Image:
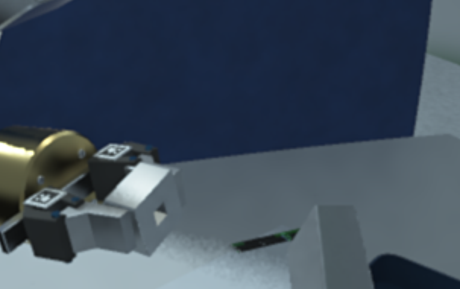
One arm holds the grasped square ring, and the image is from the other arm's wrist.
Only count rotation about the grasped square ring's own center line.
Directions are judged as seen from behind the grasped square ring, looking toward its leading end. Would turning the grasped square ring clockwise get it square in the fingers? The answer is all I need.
no

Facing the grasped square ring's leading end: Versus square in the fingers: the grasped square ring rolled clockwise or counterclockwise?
counterclockwise

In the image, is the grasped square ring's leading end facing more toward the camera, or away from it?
toward
